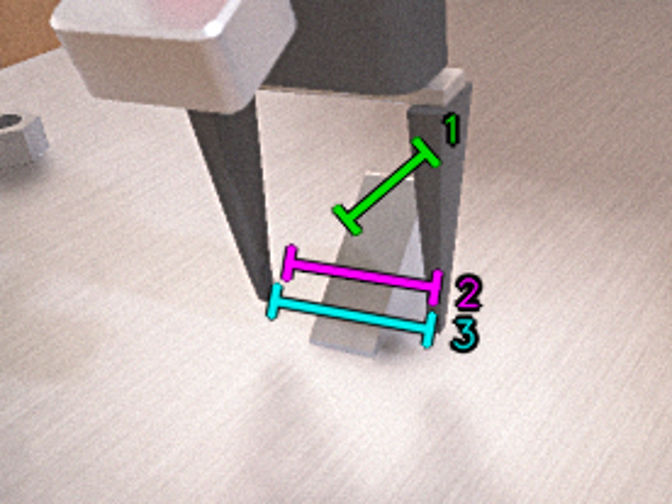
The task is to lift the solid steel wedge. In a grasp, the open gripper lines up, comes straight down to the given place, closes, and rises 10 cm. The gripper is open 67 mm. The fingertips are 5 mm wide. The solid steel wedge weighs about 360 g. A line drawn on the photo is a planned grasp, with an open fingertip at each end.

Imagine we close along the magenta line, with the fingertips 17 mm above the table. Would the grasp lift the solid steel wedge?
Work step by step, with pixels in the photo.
Open fingertips: [289, 263] and [435, 287]
Way in: clear.
The fingers overlap it by 12 mm from their tips.
Width at the pads: 28 mm
Once gripped, the pads press on it about 5° from head-on.
Weight: about 360 g
Center of mass: [381, 267], 8 mm horizontally from the middle of where it's gripped
The pads can hold that.
Answer: Yes
